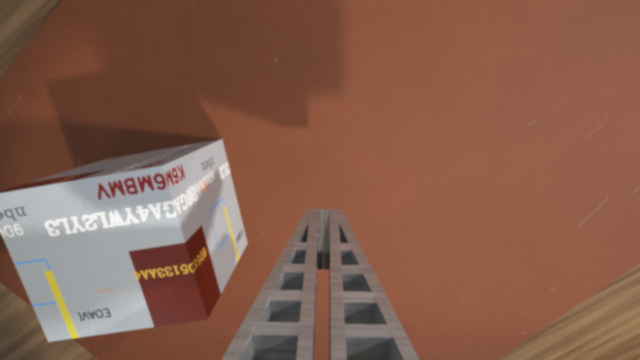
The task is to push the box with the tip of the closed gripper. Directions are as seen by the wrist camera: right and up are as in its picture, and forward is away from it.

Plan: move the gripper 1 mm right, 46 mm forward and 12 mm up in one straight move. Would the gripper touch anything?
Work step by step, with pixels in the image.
Path of the gripper's tip: (324, 217) to (324, 185)
Height above the table: 60 mm to 12 mm
Nothing is in the way.
Answer: No.
